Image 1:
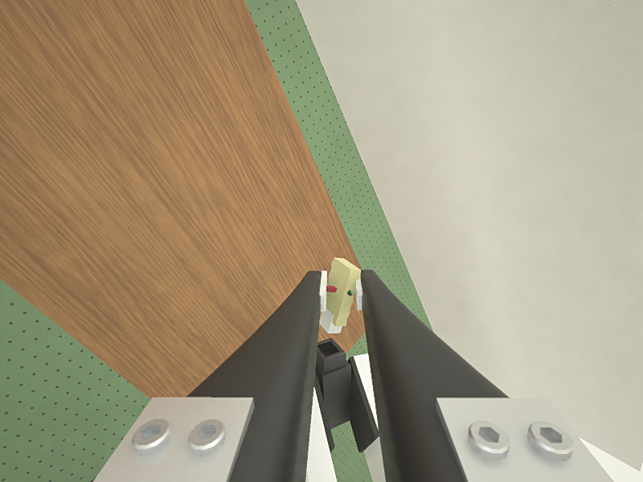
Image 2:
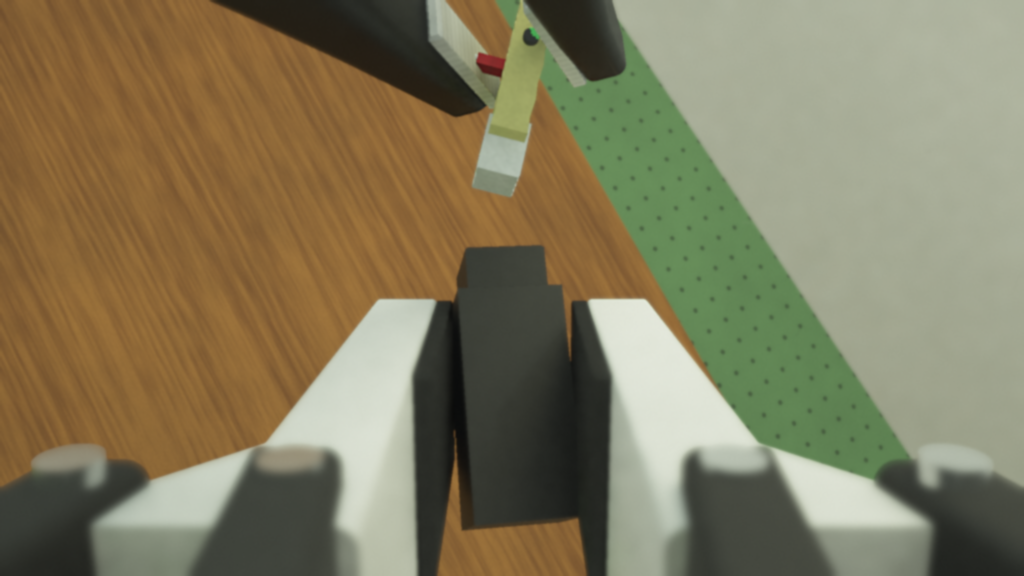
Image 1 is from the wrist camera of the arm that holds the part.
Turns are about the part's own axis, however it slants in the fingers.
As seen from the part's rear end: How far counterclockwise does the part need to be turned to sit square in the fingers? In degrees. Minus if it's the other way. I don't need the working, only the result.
-30

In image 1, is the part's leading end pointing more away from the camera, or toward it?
away

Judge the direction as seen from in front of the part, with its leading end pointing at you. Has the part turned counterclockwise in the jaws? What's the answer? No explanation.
no

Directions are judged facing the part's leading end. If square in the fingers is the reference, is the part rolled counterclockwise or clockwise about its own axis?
clockwise

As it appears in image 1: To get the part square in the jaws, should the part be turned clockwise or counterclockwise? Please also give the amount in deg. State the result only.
clockwise, 30°

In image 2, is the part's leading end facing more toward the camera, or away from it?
toward
